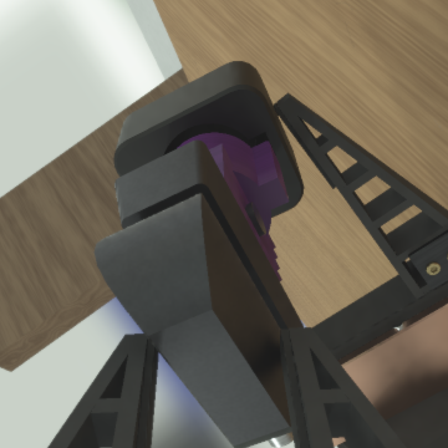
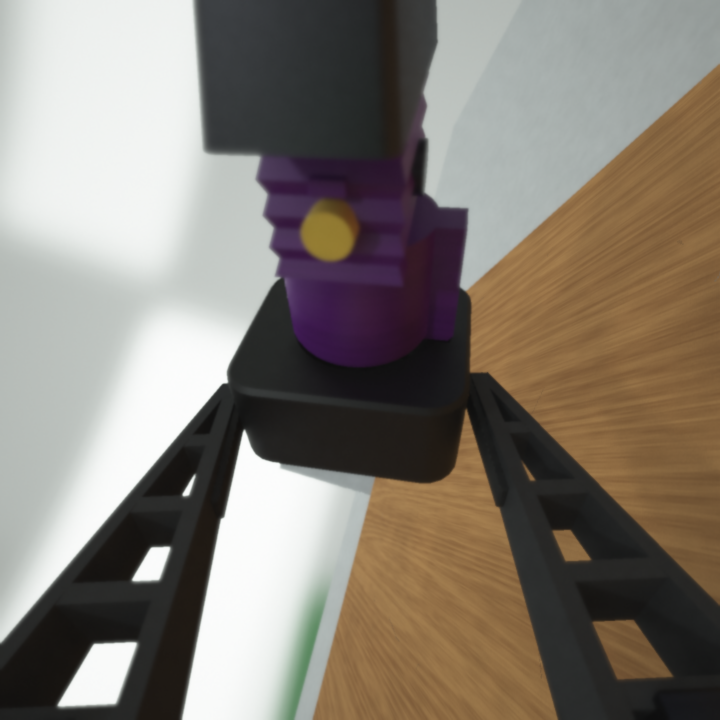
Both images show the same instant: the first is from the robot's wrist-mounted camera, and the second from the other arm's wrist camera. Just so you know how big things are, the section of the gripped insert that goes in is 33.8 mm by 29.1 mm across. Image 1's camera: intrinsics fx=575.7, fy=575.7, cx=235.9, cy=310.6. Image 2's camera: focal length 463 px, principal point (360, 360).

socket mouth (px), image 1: (211, 172)
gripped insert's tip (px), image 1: (214, 178)
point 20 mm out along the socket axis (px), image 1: (212, 204)
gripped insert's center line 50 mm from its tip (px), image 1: (219, 275)
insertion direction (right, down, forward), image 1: [-0.05, -0.62, 0.78]
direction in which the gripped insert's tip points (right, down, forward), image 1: [-0.05, -0.62, 0.78]
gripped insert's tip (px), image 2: (361, 321)
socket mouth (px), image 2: (362, 323)
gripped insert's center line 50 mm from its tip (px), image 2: (349, 40)
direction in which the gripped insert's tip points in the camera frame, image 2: [0.04, 0.72, 0.69]
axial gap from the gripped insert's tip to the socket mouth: 2 mm
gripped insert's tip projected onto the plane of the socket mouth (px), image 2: (362, 327)
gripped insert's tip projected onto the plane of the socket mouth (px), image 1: (214, 176)
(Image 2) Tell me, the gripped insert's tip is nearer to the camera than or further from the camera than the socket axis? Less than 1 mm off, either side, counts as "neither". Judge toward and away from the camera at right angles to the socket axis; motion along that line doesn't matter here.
nearer
